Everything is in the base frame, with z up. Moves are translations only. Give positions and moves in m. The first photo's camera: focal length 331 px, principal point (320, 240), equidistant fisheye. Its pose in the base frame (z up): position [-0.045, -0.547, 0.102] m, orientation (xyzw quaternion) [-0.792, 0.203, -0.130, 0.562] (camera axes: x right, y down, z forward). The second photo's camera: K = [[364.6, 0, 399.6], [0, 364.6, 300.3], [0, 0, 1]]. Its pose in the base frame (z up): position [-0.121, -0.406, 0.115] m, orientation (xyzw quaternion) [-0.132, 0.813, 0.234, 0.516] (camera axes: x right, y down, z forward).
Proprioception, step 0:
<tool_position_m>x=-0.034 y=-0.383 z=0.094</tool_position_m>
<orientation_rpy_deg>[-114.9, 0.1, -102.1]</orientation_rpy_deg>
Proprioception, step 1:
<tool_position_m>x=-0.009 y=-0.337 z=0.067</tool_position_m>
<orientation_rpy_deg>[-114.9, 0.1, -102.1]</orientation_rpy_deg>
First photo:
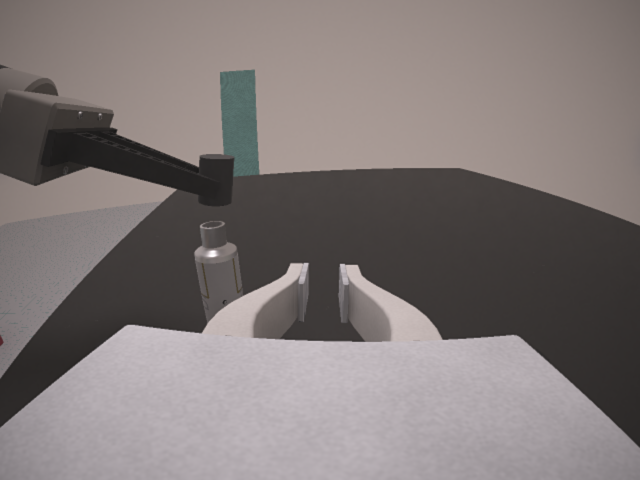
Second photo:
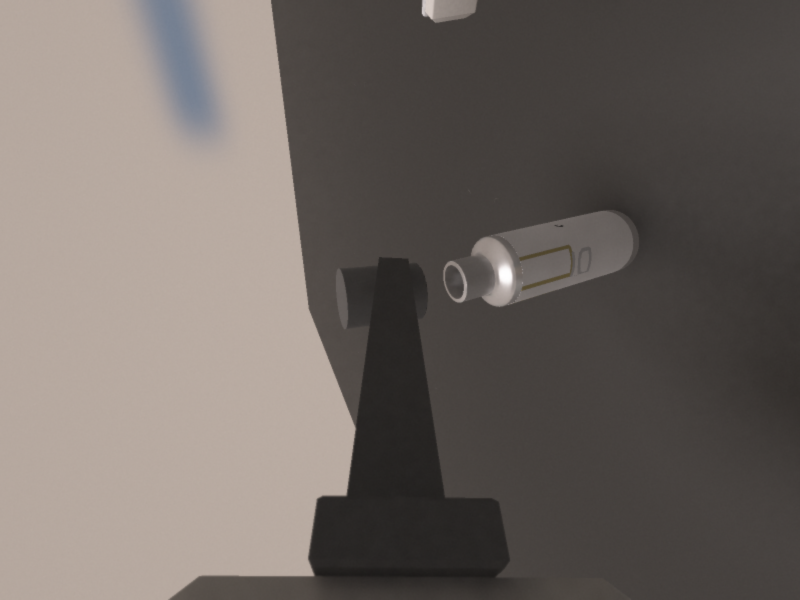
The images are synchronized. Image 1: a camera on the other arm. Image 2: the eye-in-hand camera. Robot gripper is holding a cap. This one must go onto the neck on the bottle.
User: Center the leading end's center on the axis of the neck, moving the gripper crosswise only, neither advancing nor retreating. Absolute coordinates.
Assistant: x=-0.013 y=-0.339 z=0.067

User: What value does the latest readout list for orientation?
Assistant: [-114.9, 0.1, -102.1]

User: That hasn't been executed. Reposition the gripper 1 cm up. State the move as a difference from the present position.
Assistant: x=0.000 y=0.000 z=0.010
